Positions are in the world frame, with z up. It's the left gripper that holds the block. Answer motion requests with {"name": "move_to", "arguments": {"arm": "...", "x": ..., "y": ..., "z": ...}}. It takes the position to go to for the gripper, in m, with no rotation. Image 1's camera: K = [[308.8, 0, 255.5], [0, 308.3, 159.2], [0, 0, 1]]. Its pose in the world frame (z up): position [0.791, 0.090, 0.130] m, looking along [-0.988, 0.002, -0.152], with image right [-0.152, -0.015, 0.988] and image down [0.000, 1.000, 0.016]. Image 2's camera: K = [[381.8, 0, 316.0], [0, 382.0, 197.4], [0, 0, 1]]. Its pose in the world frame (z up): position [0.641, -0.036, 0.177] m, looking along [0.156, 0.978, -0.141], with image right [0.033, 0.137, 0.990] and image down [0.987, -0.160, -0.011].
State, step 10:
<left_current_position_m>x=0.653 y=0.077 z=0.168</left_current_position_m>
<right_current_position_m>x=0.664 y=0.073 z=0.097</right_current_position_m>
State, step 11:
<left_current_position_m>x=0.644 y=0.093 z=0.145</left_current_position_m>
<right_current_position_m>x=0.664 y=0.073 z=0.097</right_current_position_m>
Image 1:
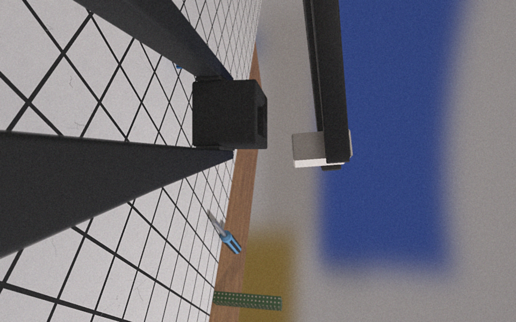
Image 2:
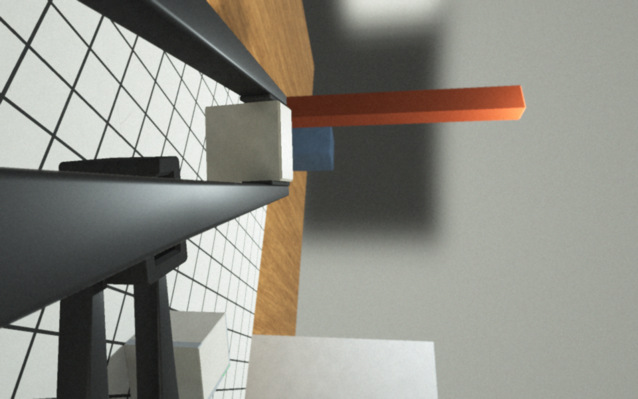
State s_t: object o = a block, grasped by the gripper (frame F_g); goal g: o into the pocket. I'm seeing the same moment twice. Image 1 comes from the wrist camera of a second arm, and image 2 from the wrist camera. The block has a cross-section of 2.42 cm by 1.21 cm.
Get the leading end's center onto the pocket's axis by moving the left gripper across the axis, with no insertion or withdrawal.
{"name": "move_to", "arguments": {"arm": "left", "x": 0.665, "y": 0.079, "z": 0.145}}
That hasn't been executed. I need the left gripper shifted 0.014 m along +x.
{"name": "move_to", "arguments": {"arm": "left", "x": 0.658, "y": 0.093, "z": 0.145}}
